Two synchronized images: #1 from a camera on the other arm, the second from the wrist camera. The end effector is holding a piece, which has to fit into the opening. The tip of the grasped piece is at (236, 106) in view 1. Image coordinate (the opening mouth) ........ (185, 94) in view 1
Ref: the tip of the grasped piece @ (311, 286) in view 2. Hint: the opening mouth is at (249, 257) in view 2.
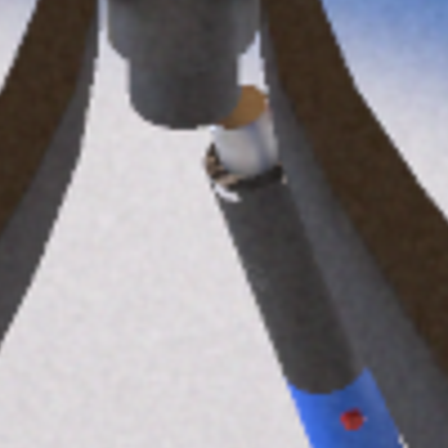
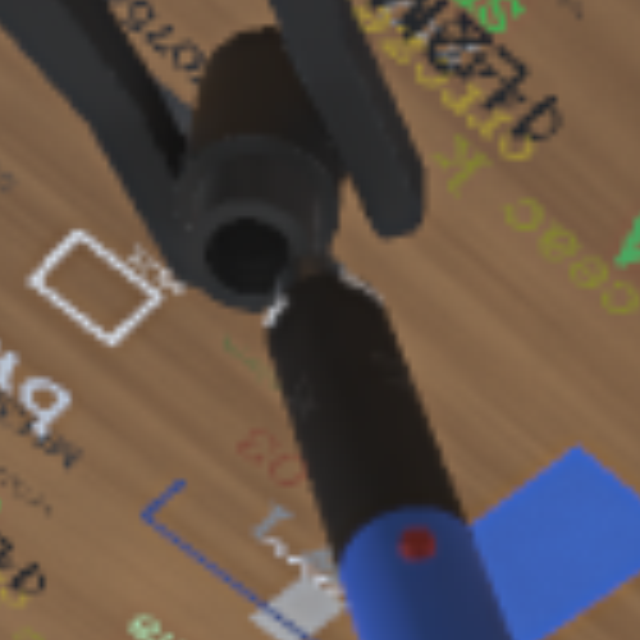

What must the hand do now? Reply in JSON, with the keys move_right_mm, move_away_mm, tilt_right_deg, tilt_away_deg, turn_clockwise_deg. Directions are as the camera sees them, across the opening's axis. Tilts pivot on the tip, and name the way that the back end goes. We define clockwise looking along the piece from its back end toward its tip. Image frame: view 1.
{"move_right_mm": -4.4, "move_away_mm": -2.0, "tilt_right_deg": -14, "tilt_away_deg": -4, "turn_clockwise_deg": 0}
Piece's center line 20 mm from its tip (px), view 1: (291, 260)
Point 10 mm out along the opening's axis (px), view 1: (188, 185)
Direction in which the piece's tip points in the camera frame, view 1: [-0.27, -0.77, -0.58]
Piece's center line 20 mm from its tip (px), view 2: (365, 439)
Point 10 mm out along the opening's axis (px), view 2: (237, 332)
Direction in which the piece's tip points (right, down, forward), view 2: [-0.24, -0.67, 0.70]
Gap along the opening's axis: 3.0 mm
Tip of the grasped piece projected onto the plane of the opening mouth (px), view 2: (314, 264)
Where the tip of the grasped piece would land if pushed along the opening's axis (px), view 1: (235, 78)
